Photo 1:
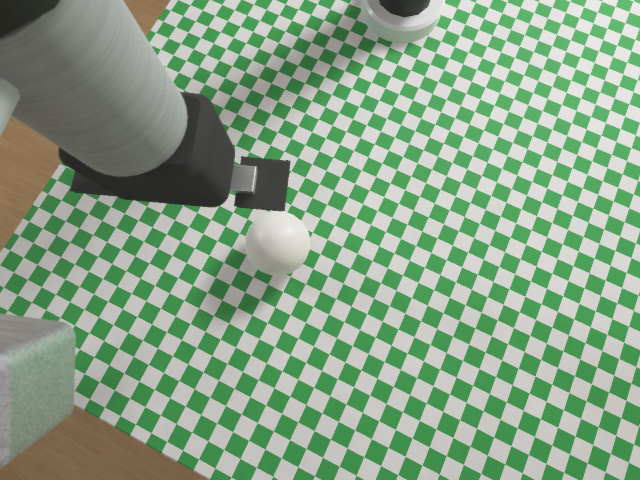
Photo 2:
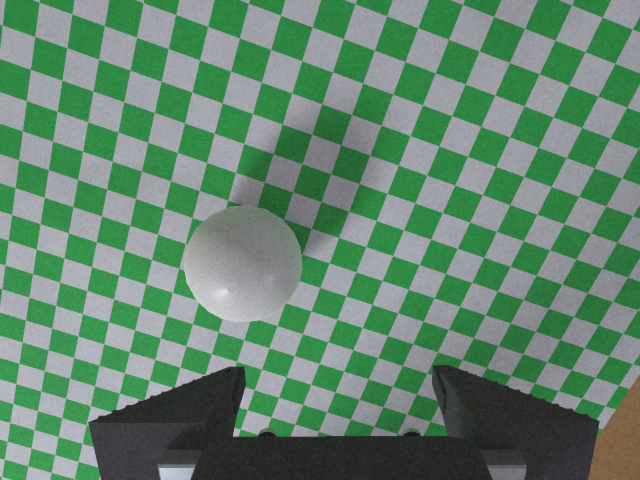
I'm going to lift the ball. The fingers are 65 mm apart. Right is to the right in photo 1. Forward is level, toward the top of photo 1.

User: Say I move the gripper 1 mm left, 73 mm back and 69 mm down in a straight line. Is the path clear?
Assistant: Yes
